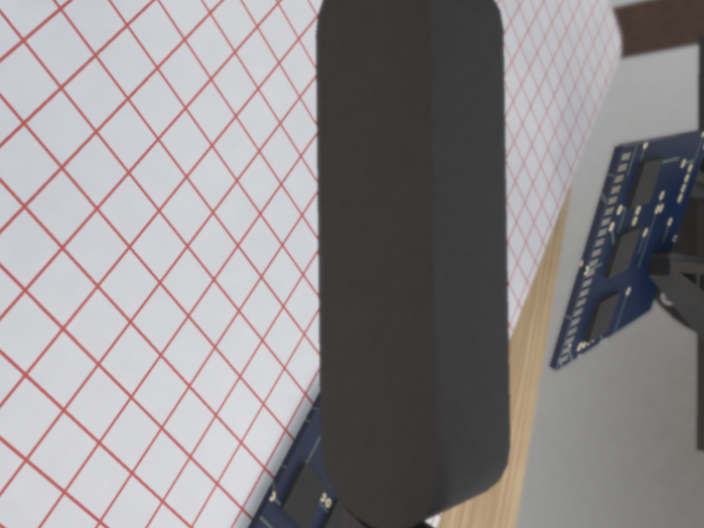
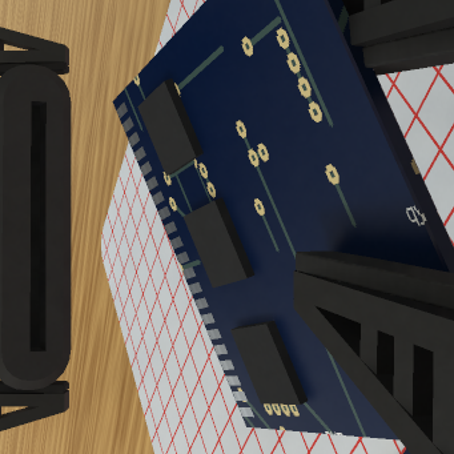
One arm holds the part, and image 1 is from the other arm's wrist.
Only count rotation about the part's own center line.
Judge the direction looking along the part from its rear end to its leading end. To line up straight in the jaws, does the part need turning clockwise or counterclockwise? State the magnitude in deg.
20.2° clockwise
